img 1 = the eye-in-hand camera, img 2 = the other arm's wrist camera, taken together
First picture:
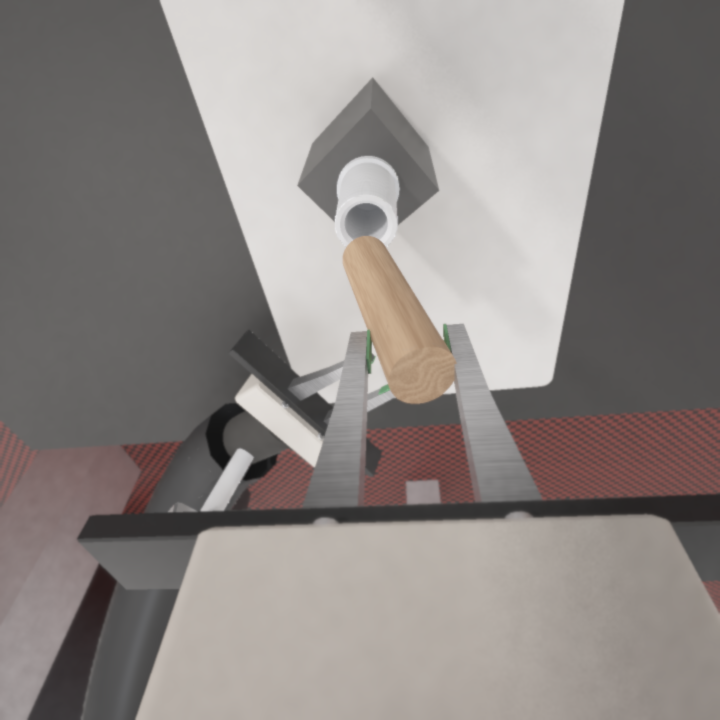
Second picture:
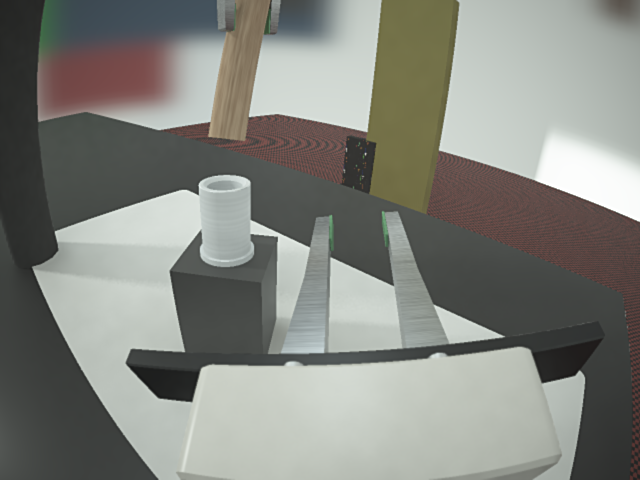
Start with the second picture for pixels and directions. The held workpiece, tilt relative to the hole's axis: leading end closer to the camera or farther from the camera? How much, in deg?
Closer, 12 degrees
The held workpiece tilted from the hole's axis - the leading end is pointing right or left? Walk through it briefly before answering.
Leading end at [226, 138]
50 mm back along its center line: [241, 48]
If it were straight, that would be at [229, 44]
The difference has a component of 13.2 px right
At about 1.92 px/mm, that's 13.2 / 1.92 = 6.9 mm
Its back end leans asin(6.9 / 50) = 8° that way, so its leading end points left
Answer: Left
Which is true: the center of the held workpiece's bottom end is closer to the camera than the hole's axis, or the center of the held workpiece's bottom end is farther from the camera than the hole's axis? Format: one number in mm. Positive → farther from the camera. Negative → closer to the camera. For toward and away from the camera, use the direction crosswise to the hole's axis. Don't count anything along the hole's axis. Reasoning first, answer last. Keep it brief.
The second picture: leading end at [226, 138], hole at [224, 182]
The first picture: leading end at [365, 258], hole at [366, 226]
Let g be the gap along the axis, d the offset away from the second picture's camera, and s the offset to the right in the second picture
s ≈ 1.3 mm
In the second picture it looks 23.6 mm out along the axis: 0.95 g + 0.32 d = 23.6
In the first picture it looks 13.3 mm out along the axis: 0.44 g - 0.81 d + 0.4 s = 13.3
Solving: g = 25.5 mm, d = -1.9 mm
Answer: -1.9
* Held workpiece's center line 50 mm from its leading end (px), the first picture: [394, 317]
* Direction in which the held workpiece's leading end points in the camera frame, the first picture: [-0.18, -0.58, 0.80]
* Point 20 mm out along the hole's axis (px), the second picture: [224, 148]
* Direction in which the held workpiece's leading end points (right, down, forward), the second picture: [-0.16, 0.96, 0.24]
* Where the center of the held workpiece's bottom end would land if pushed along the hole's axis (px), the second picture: [227, 183]
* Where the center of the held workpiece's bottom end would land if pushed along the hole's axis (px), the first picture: [366, 230]
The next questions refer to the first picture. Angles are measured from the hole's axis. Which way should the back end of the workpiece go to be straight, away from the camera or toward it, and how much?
Away from the camera, 7 degrees.
